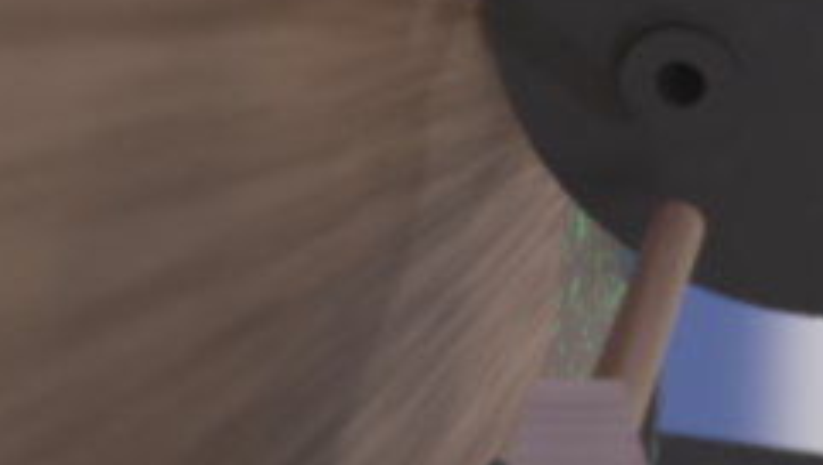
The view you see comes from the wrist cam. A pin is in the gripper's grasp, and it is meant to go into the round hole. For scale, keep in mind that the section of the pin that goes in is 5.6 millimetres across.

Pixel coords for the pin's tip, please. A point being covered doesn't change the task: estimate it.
(680, 219)
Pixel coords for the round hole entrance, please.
(679, 84)
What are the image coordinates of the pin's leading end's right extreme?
(700, 225)
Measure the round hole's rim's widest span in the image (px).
53 px
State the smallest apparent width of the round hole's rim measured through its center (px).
45 px
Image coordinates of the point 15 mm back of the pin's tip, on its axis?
(644, 319)
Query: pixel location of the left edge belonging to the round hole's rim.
(654, 79)
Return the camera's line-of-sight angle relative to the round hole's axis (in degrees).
31 deg
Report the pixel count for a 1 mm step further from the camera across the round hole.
7.8
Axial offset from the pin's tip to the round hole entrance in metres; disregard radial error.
0.0073 m
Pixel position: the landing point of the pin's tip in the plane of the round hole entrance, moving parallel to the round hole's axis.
(686, 180)
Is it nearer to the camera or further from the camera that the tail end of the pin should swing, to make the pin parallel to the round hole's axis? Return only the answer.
Nearer
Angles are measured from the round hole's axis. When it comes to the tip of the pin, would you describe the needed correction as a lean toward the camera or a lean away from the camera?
Away
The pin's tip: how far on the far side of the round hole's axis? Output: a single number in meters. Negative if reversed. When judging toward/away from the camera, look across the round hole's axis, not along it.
0.0124
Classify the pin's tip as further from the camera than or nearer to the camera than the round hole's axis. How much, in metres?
Further, 0.0124 m
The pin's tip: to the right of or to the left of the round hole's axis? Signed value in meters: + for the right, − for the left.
0.0025
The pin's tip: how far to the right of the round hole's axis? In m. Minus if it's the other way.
0.0025
